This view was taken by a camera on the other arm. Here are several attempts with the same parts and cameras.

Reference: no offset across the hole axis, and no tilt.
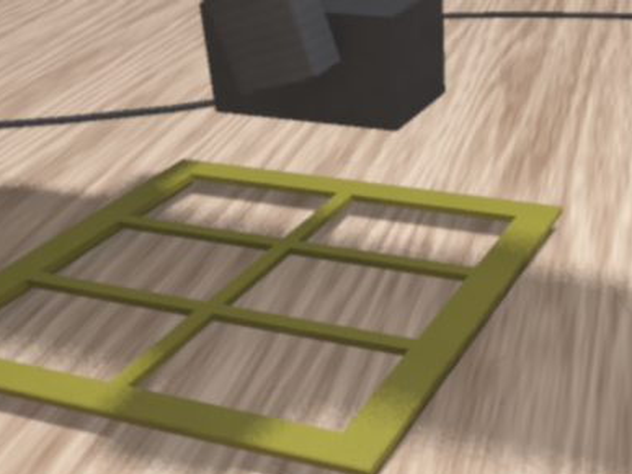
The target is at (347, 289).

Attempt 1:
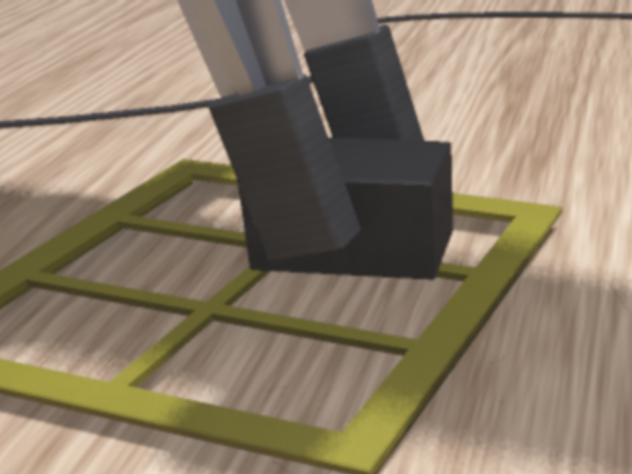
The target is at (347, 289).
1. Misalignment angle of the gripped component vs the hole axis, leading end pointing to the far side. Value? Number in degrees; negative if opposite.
0
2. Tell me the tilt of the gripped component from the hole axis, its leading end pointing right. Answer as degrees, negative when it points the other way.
0
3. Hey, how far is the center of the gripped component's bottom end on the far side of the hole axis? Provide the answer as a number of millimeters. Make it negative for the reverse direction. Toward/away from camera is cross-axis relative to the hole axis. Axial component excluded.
-1.2
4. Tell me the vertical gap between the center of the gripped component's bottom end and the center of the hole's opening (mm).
10.6 mm

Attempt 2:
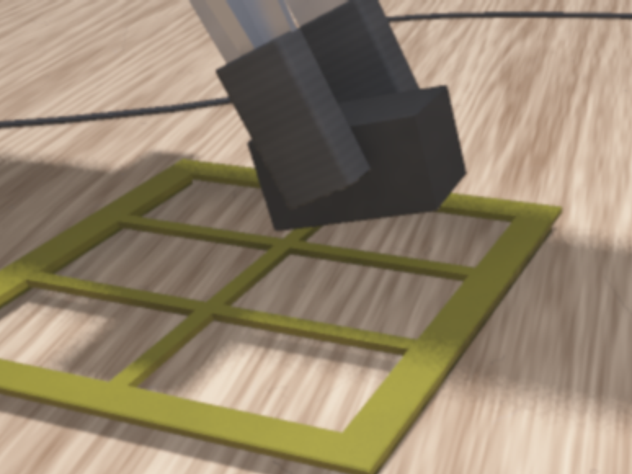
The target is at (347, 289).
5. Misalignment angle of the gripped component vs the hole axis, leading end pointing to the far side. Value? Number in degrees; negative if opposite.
-7
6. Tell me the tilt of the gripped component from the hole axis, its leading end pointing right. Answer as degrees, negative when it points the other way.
11
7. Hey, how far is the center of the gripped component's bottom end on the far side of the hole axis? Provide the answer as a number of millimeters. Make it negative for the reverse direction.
17.2
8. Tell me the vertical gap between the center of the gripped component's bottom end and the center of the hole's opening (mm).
14.7 mm

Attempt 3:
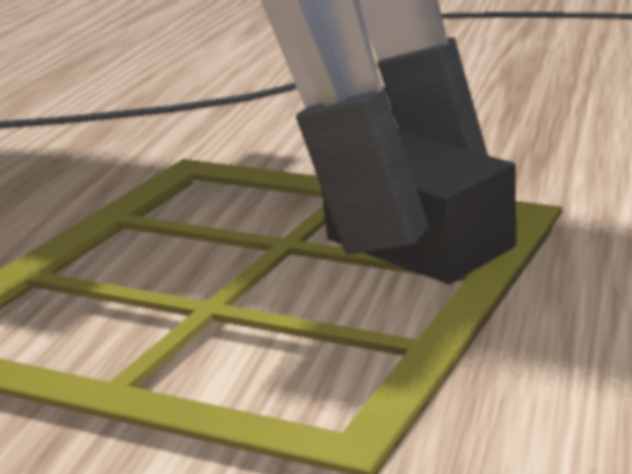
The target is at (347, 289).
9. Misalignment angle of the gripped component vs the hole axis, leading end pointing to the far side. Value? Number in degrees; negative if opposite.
1
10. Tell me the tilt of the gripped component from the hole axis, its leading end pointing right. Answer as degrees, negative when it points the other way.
1
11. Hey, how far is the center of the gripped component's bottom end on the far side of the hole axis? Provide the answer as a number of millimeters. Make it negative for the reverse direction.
21.3
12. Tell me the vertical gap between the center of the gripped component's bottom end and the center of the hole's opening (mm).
1.0 mm

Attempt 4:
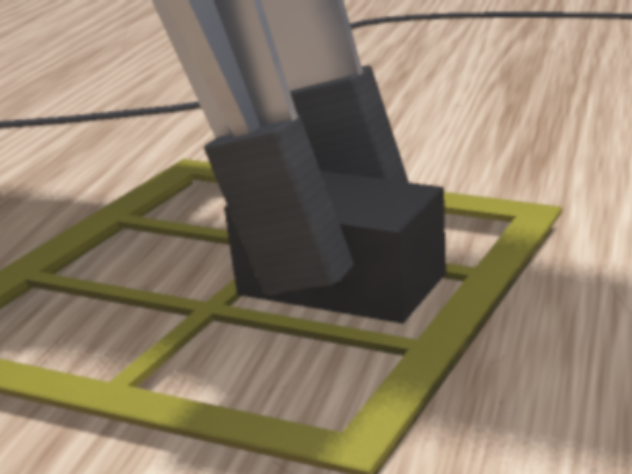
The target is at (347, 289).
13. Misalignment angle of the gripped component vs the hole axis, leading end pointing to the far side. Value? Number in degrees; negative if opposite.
0
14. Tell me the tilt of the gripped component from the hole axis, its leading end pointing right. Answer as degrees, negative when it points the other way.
0
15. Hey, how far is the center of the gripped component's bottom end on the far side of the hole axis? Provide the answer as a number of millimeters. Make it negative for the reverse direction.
-2.1
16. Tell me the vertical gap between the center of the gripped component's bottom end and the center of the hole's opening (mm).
2.1 mm

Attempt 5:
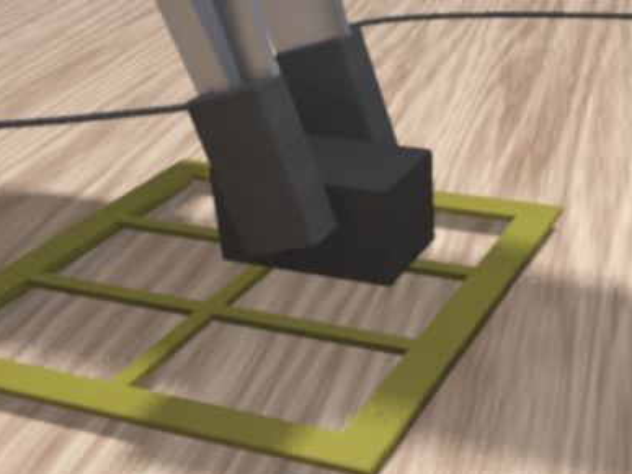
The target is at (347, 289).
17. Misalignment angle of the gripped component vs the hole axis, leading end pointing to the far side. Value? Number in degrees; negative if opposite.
0
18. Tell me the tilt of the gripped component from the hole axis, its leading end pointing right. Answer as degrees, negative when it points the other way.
0
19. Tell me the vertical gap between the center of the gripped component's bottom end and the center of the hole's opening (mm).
10.5 mm

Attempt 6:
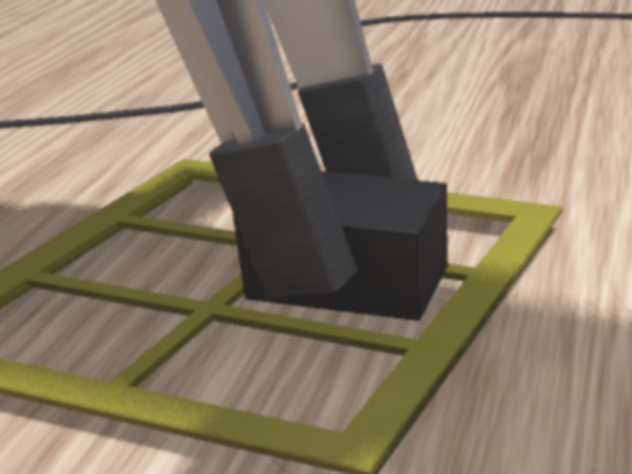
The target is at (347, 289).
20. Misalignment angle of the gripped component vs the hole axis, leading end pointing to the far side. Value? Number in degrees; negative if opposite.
3
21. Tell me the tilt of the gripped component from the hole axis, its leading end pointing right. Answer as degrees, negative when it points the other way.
0
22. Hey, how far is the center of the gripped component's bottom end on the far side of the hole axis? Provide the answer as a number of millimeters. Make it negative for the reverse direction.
0.3
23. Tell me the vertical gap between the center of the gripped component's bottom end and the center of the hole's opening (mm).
1.2 mm

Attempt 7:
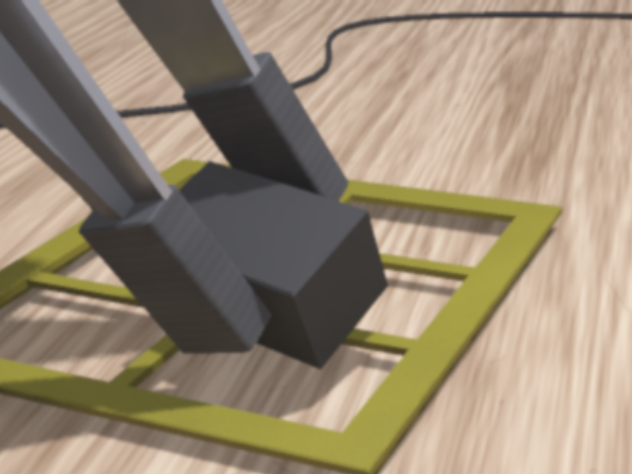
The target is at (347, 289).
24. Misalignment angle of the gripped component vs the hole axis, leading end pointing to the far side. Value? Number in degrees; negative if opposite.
17
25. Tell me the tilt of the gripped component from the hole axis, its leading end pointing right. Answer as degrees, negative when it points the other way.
10
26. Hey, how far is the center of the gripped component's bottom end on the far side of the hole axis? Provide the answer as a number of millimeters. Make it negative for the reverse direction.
-17.3
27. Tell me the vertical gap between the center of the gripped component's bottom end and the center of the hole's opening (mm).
8.2 mm
